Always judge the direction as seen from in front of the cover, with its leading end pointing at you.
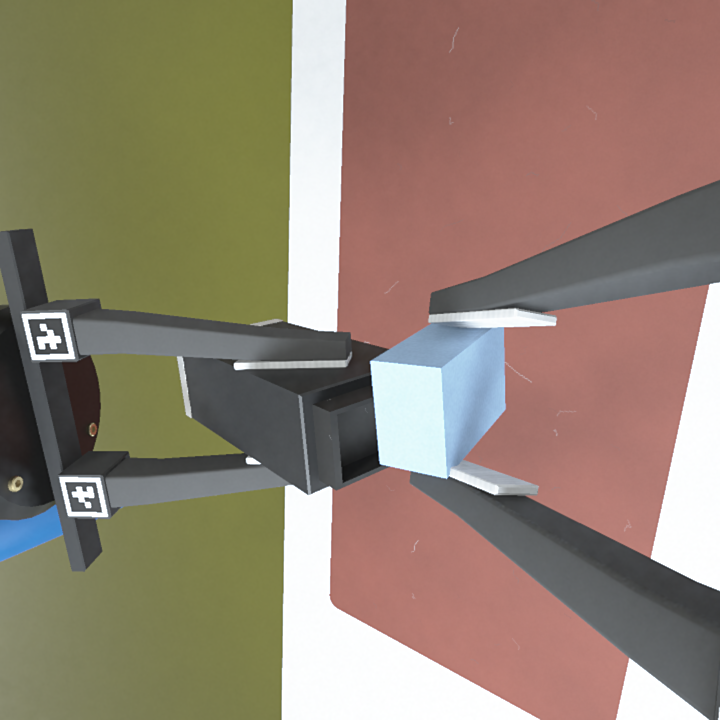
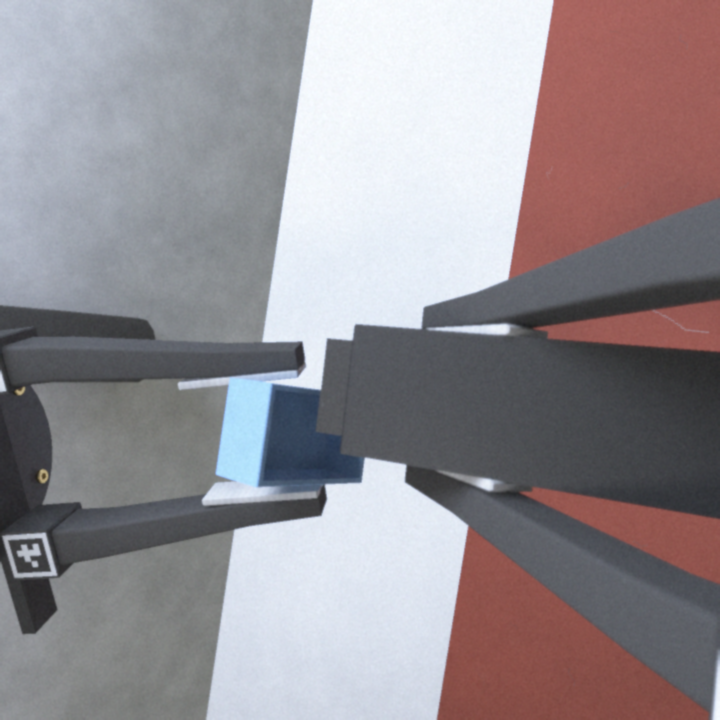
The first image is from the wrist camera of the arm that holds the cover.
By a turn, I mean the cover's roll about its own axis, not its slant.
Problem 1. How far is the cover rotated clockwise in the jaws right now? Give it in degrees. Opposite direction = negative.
22.5
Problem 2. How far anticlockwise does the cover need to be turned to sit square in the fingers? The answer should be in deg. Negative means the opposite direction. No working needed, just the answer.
22.5
